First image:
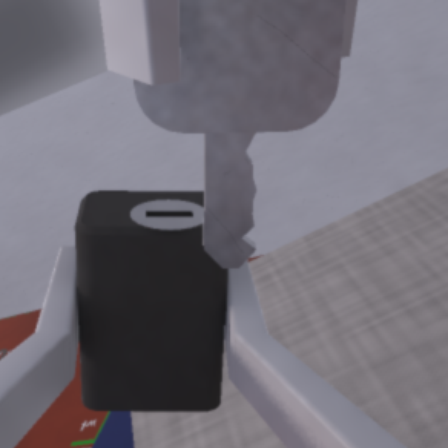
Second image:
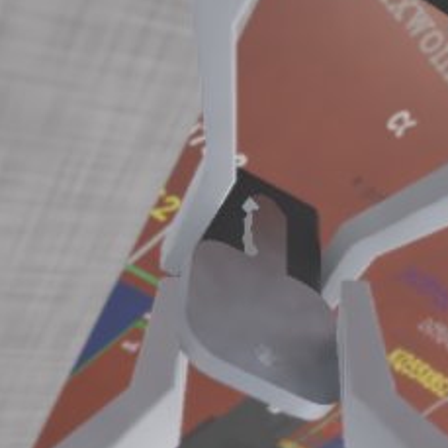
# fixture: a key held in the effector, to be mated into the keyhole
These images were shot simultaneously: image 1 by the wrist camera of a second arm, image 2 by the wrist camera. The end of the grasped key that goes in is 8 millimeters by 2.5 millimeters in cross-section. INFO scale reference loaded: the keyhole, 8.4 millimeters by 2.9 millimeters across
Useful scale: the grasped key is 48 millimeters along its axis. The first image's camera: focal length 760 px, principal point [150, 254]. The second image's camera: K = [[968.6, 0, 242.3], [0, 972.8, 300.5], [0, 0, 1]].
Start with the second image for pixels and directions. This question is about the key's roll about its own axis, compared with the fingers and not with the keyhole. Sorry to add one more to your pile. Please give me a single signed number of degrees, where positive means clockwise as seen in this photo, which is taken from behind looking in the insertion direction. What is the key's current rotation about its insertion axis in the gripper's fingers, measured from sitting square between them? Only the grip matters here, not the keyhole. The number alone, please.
32

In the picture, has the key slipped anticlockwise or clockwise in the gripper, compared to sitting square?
clockwise

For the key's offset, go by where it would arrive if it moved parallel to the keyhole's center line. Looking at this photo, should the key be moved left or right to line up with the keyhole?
It should be moved left.

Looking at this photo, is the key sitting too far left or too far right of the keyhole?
It's sitting too far right.

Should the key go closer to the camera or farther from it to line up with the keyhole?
Farther

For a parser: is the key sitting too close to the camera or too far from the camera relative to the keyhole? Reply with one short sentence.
It is too close to the camera.

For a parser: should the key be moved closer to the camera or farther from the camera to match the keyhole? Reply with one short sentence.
It should be moved farther from the camera.
